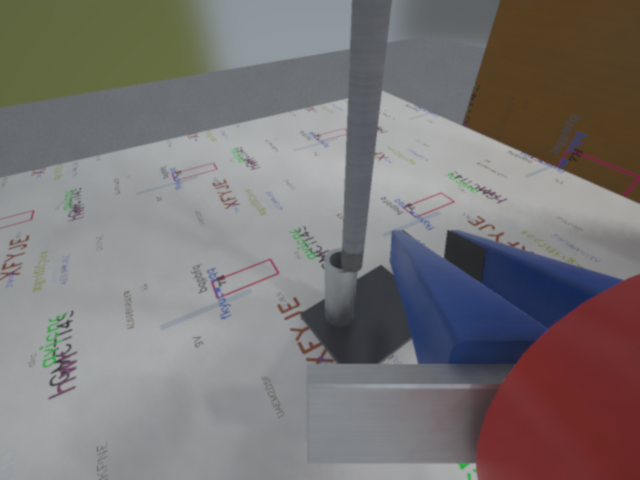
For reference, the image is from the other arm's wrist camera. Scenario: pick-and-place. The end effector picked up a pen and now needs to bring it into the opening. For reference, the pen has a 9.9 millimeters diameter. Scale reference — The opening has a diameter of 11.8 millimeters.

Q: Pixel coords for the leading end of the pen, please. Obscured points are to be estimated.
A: (351, 266)
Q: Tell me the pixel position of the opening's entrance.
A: (341, 260)
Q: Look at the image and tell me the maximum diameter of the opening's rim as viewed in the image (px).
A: 24 px
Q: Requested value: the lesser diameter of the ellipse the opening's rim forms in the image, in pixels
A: 17 px
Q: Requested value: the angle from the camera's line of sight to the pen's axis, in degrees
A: 42°
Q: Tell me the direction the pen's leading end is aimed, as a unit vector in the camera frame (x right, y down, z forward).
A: [0.03, 0.71, 0.70]
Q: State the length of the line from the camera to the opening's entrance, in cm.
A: 14.8 cm
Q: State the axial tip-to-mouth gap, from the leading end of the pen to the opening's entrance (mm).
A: 0.2 mm
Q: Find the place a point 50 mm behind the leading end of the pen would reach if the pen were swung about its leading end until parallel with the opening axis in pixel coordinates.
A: (358, 173)
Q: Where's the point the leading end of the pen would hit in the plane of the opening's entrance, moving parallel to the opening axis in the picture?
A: (351, 266)
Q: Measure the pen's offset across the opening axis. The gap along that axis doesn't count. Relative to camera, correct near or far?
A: Far
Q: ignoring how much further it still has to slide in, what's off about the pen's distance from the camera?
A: it's too close
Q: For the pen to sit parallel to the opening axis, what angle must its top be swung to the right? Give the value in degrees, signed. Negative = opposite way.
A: 0
